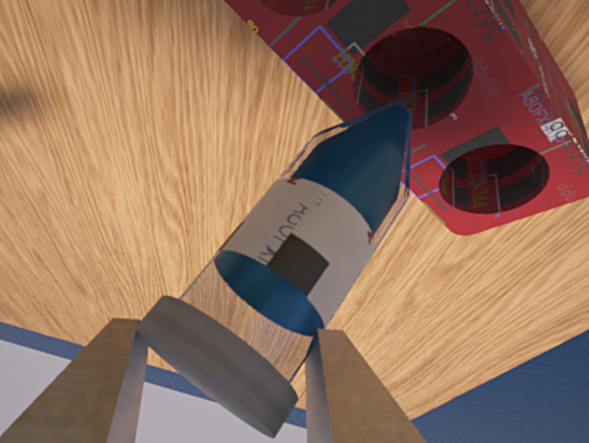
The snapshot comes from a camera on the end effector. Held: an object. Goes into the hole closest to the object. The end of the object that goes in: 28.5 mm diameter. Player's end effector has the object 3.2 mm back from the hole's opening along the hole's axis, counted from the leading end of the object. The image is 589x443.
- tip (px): [399, 113]
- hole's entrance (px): [410, 84]
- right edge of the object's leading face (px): [412, 116]
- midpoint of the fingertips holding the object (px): [228, 338]
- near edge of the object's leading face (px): [399, 102]
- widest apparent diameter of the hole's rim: 124 px
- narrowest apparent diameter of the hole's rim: 99 px
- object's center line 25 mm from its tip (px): [355, 173]
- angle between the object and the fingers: 35°
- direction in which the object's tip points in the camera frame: [0.58, -0.73, 0.36]
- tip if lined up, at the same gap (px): [409, 91]
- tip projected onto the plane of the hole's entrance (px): [399, 106]
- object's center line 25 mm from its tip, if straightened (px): [393, 177]

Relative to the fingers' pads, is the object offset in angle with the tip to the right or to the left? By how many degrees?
33° right

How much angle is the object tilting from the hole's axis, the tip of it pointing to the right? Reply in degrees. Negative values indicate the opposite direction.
22

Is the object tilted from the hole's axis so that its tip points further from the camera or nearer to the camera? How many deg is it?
1° nearer

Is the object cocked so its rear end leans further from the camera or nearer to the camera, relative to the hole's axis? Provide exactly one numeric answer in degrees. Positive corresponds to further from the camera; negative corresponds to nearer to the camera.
1

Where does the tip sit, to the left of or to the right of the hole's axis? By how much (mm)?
2.2 mm left

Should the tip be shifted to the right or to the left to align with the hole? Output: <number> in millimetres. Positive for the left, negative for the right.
-2.2

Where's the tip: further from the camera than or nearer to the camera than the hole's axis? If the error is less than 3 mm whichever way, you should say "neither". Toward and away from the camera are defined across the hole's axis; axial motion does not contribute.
further

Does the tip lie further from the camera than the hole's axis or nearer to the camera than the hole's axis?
further
